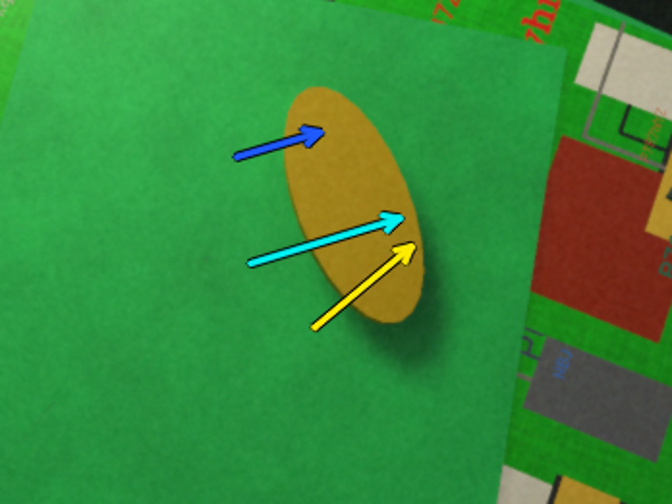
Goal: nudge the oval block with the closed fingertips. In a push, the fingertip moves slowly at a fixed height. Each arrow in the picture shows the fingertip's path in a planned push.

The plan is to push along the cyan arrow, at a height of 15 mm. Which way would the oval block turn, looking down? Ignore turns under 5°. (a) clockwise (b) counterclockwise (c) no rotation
b
